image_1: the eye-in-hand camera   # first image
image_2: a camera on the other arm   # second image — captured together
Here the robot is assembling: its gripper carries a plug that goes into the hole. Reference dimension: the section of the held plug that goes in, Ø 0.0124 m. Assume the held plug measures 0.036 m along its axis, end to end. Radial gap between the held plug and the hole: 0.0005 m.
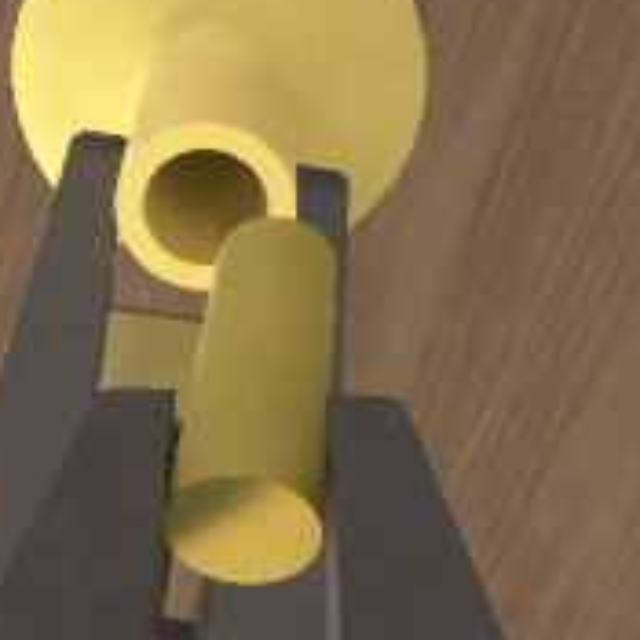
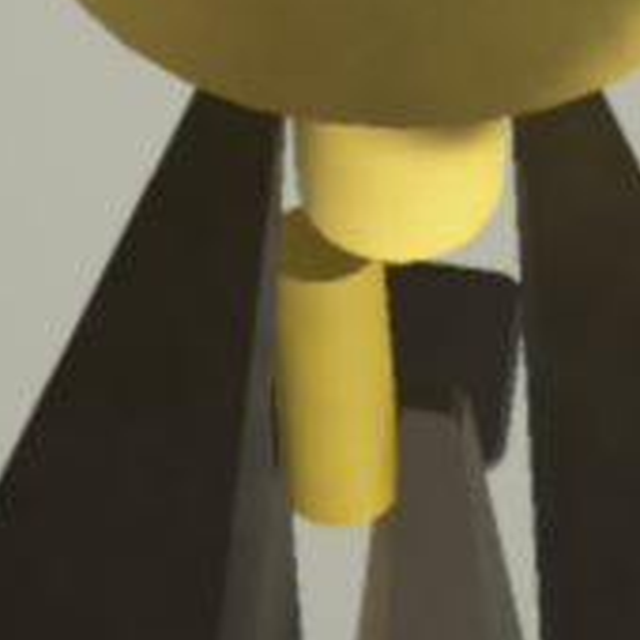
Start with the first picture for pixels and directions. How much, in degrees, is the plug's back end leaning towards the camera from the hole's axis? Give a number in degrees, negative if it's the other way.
-15
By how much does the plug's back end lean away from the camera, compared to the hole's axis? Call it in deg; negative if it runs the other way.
15
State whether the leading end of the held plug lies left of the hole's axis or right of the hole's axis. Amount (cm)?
Right, 0.76 cm
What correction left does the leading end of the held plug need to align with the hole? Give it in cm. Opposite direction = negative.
0.76
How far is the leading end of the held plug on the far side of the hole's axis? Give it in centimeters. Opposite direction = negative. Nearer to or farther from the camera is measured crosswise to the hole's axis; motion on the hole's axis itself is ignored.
0.02
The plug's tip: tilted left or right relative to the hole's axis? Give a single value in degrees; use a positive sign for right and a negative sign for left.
4
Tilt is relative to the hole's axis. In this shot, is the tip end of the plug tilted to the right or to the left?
It's tilted to the right.
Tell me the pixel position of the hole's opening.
[205, 208]
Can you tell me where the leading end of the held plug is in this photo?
[277, 263]
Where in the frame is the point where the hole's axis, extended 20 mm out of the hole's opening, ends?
[197, 287]
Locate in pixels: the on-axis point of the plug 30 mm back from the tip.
[248, 482]
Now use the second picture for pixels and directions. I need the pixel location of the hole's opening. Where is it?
[398, 171]
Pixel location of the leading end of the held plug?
[321, 240]
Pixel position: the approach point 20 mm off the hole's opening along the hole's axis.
[398, 283]
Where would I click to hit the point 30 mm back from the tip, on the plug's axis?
[338, 444]
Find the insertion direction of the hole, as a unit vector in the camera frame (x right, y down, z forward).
[0.01, -0.66, -0.75]
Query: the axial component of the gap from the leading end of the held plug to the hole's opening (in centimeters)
1.29 cm
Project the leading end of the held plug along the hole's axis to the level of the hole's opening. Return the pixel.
[316, 166]
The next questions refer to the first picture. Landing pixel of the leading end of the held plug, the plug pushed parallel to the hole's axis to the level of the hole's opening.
[277, 214]
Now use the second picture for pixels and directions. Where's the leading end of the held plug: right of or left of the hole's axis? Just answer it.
Left
